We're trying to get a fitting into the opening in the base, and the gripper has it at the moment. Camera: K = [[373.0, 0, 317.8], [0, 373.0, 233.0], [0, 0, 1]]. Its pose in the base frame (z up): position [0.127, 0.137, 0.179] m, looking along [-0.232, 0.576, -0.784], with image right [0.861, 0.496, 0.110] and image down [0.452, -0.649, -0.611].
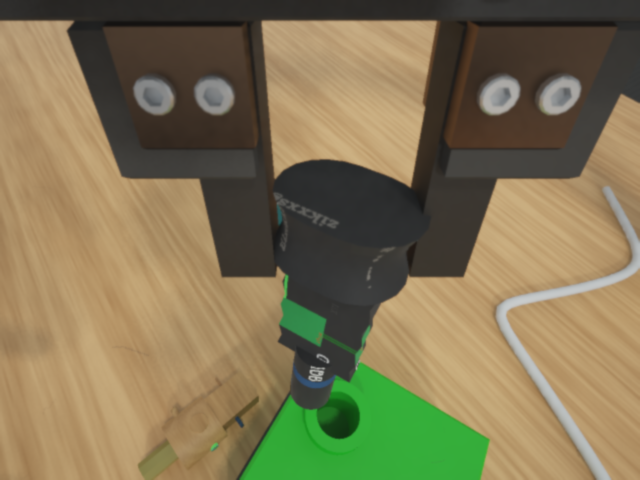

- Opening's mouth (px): (338, 414)
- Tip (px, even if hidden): (310, 390)
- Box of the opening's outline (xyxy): [316, 391, 360, 439]
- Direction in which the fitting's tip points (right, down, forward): [-0.12, 0.75, 0.65]
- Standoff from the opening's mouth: 11.2 mm
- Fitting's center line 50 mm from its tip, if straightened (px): (331, 323)
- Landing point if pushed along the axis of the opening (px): (307, 399)
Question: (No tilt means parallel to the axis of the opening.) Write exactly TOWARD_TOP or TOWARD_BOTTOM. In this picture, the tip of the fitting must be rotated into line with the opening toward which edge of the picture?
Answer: TOWARD_TOP
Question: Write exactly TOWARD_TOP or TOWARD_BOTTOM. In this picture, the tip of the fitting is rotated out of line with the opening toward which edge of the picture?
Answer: TOWARD_BOTTOM
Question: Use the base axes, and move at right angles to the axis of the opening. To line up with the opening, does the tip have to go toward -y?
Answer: No
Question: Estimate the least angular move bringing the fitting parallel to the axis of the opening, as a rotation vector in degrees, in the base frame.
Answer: [10, 5, 0]
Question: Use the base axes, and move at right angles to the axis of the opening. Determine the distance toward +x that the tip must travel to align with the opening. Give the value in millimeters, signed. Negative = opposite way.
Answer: 11.5
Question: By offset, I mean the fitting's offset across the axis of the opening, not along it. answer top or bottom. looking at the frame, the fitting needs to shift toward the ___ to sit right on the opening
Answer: bottom
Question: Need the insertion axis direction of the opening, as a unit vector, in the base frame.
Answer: [0.00, 0.00, -1.00]
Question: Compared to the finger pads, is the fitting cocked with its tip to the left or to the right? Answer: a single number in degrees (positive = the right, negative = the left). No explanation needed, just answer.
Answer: -7
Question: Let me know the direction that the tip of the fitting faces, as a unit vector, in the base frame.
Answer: [0.09, -0.17, -0.98]
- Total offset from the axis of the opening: 11.6 mm
